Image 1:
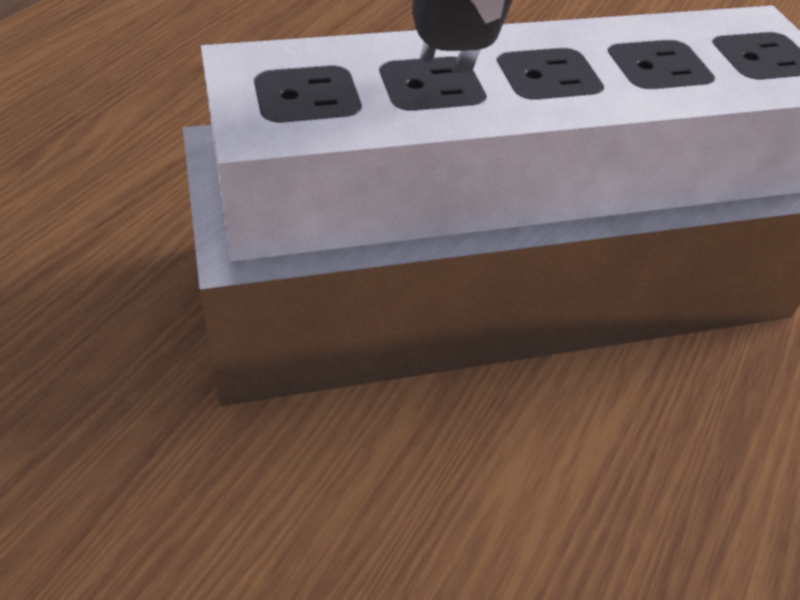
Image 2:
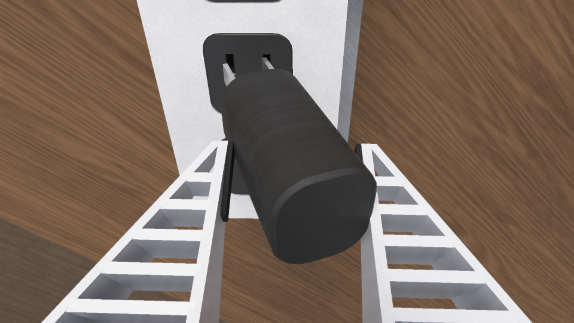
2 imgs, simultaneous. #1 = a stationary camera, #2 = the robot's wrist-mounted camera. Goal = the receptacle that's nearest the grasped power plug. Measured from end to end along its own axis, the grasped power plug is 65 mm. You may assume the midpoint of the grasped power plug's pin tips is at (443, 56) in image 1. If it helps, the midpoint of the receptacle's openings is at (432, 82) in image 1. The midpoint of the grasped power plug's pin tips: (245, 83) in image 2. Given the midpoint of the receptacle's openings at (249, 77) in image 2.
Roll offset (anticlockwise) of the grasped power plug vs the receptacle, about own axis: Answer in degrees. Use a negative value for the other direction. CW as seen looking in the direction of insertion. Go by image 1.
-1
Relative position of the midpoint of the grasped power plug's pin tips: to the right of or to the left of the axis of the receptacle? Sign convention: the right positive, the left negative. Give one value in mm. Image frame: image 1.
+3.0
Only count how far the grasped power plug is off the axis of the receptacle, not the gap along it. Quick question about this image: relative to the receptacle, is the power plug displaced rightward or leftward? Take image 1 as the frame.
It's displaced rightward.
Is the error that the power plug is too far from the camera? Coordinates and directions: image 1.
Yes
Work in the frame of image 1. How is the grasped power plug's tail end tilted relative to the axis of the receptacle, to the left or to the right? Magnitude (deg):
7° right
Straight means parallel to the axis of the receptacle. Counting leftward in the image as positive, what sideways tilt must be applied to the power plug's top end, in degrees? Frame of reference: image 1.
7°
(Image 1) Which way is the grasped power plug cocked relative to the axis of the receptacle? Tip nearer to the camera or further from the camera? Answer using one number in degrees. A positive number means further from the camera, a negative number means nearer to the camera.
+20
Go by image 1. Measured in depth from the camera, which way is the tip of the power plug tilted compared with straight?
Away from the camera
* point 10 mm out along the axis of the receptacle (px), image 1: (434, 55)
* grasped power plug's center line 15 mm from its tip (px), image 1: (453, 25)
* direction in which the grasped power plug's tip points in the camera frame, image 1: [-0.15, 0.36, 0.92]
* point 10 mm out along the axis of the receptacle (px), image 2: (246, 92)
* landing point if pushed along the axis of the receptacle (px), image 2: (248, 69)
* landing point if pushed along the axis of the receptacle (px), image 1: (441, 81)
